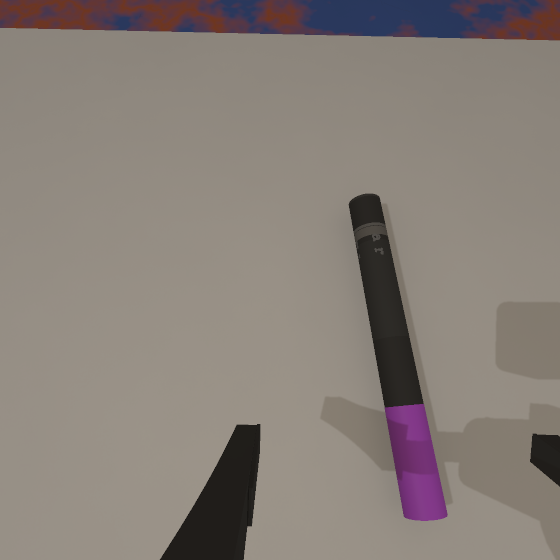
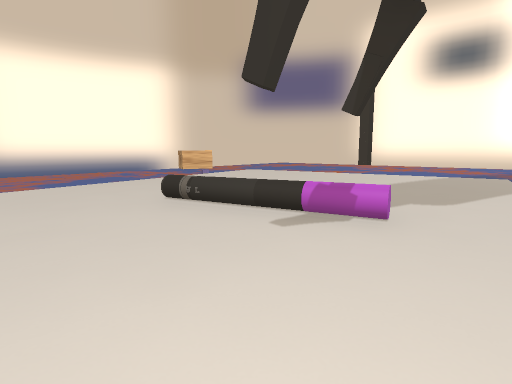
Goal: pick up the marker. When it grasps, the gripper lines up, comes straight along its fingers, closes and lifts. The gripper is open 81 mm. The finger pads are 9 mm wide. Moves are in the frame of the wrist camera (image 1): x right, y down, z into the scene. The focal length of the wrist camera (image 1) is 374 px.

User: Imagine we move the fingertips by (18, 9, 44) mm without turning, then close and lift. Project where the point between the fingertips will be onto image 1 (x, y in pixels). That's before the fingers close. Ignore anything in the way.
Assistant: (405, 419)

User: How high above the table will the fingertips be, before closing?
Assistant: 8 mm

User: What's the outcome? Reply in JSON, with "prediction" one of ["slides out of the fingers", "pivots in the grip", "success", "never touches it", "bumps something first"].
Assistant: {"prediction": "success"}
